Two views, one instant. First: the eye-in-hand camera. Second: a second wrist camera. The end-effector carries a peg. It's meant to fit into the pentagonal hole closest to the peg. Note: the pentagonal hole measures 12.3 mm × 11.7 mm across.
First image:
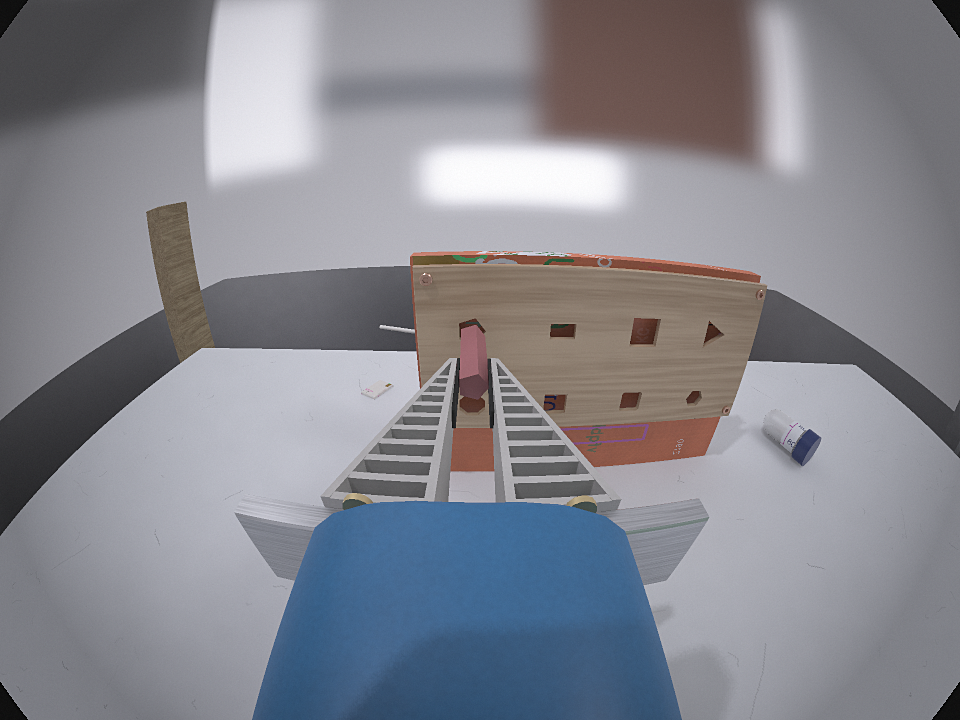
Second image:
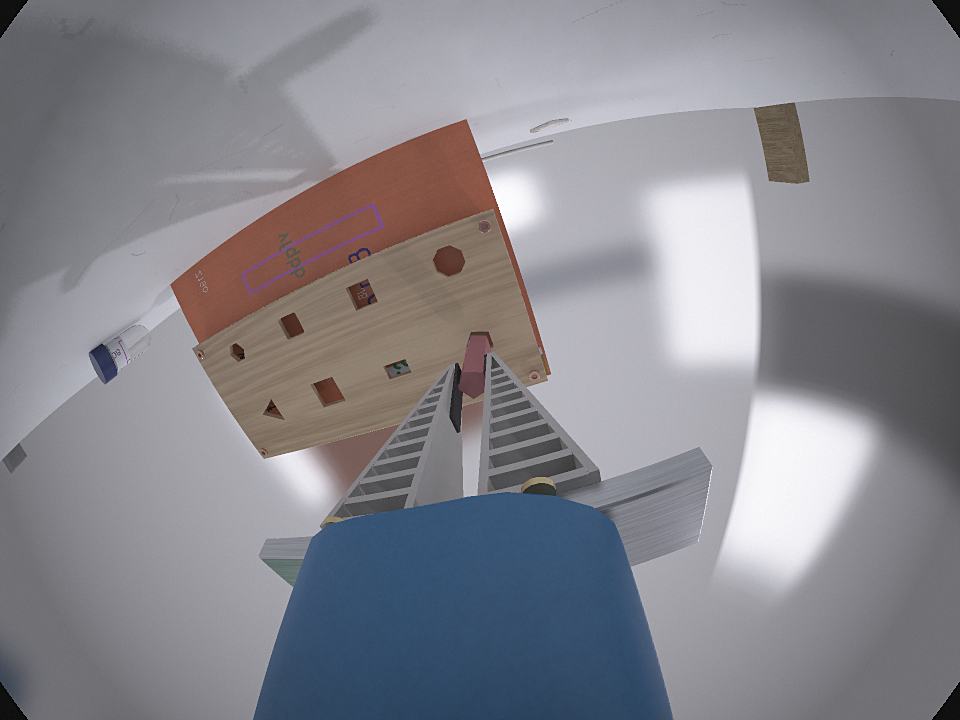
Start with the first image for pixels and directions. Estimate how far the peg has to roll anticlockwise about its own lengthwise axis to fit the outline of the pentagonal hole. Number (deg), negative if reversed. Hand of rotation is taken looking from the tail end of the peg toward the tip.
+1
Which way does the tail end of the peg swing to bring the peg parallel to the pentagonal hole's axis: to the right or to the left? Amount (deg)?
Left, 2 degrees
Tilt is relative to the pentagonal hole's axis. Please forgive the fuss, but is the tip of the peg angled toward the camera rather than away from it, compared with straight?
Yes
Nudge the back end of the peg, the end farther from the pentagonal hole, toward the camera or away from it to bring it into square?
Toward the camera
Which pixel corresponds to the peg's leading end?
(471, 336)
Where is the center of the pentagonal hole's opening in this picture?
(471, 331)
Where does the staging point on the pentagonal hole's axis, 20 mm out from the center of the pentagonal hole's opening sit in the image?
(470, 351)
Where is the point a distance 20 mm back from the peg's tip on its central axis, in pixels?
(472, 360)
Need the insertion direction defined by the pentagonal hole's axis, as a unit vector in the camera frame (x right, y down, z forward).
[-0.01, -0.45, 0.89]
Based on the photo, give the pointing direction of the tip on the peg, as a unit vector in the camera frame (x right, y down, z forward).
[-0.03, -0.52, 0.85]
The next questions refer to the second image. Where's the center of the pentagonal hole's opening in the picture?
(479, 342)
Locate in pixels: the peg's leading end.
(478, 345)
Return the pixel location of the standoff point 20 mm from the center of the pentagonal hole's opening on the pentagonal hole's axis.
(480, 363)
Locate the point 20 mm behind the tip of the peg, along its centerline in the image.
(476, 364)
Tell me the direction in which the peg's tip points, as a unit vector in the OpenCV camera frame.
[0.04, -0.39, 0.92]
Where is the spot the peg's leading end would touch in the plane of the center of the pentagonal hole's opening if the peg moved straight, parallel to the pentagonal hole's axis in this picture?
(478, 341)
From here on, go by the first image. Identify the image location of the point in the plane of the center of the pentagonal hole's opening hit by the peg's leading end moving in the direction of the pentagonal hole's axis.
(472, 332)
